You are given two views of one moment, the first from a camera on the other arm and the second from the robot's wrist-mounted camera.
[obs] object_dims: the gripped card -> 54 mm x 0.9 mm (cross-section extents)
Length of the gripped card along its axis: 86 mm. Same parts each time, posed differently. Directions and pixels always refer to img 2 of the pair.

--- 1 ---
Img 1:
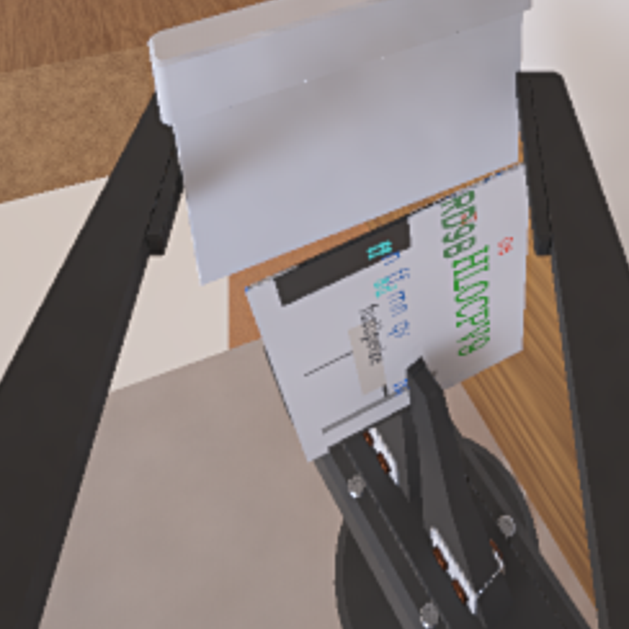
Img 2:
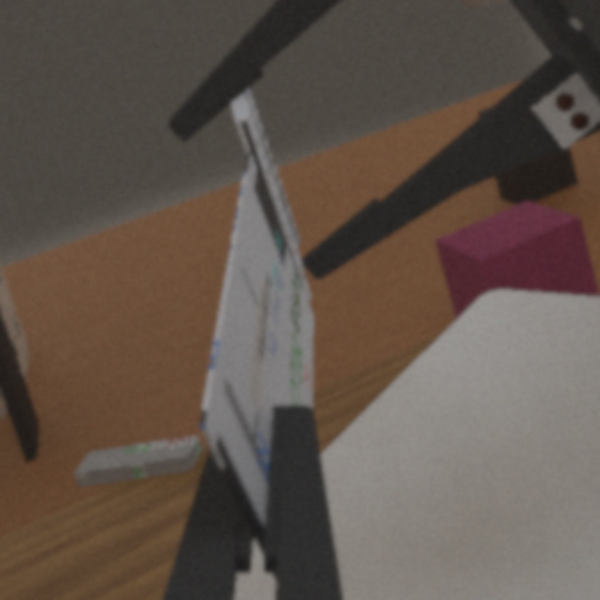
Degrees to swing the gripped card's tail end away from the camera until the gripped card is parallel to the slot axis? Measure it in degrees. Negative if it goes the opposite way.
-7
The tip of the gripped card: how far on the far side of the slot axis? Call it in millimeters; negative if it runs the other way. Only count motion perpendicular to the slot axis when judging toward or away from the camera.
5
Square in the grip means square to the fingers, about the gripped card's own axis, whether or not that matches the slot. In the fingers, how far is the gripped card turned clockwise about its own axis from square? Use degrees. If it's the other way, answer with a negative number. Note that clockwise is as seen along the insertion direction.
-16
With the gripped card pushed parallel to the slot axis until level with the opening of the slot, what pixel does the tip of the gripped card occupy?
(279, 228)
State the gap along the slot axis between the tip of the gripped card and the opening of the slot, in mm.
5

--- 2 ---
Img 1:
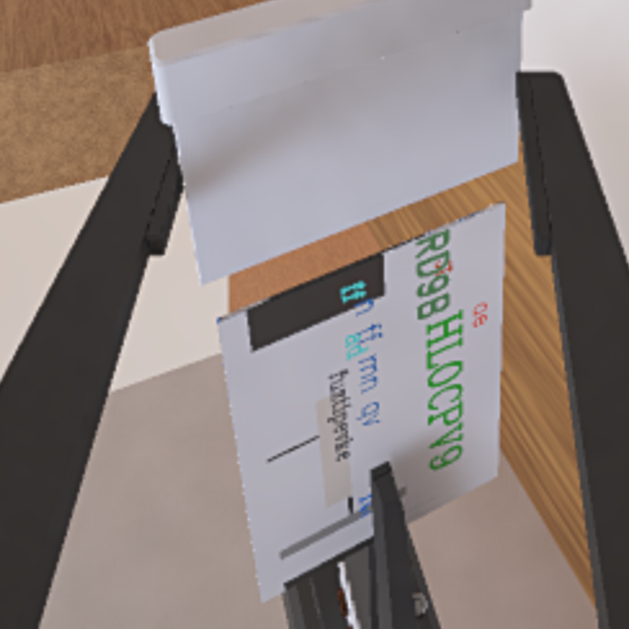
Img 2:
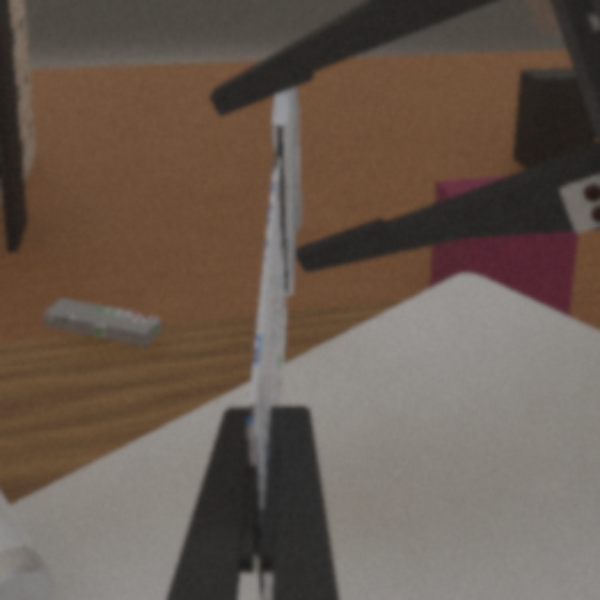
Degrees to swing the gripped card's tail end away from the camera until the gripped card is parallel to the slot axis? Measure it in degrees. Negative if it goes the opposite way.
0
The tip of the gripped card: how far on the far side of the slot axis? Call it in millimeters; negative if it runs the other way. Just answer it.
0
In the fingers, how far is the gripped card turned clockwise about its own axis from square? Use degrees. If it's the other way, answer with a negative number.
0
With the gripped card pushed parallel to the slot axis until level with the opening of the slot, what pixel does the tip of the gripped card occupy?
(283, 213)
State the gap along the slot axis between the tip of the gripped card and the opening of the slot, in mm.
12
